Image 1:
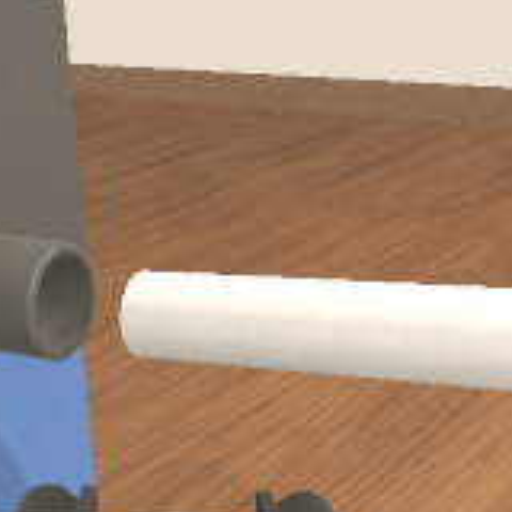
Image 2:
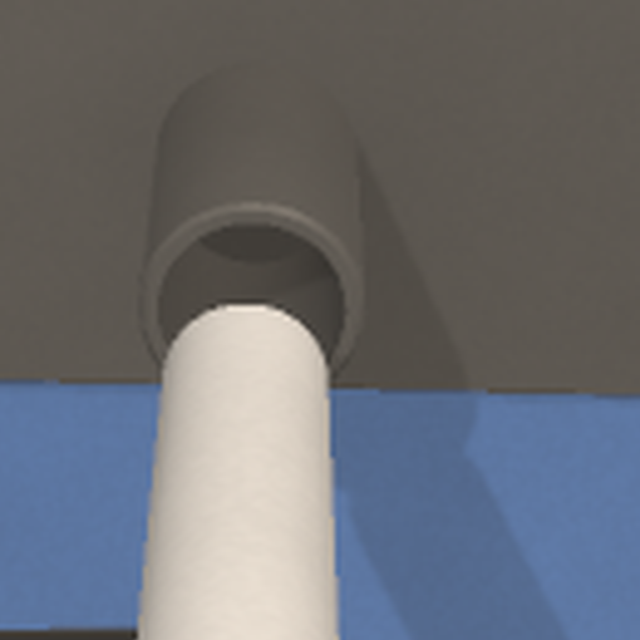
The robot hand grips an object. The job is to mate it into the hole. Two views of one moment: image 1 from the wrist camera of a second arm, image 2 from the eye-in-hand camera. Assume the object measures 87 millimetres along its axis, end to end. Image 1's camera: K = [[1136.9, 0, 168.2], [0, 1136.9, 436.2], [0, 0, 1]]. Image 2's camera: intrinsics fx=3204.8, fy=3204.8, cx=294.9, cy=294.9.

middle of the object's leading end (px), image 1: [143, 314]
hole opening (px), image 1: [65, 302]
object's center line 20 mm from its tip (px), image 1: [303, 325]
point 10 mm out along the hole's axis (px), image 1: [136, 312]
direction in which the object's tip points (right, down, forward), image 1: [-0.86, -0.11, 0.49]
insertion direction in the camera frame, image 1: [-0.87, -0.17, 0.46]
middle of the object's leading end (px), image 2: [245, 382]
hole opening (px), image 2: [251, 311]
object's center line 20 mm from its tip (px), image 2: [241, 511]
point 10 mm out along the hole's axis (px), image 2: [249, 375]
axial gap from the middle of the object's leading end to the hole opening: 11.1 mm
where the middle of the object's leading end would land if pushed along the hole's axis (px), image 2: [247, 310]
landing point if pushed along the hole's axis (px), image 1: [63, 302]

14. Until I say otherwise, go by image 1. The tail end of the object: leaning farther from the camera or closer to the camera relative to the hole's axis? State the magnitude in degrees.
1.3° closer

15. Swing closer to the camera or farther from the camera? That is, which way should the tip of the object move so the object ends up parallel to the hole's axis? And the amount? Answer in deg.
1.3° closer

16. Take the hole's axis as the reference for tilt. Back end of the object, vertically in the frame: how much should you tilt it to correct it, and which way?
3.5°, down

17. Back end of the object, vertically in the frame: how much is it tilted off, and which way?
3.5°, up

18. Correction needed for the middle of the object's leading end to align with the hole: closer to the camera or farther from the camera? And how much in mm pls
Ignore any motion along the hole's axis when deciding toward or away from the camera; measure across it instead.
0.3 mm farther
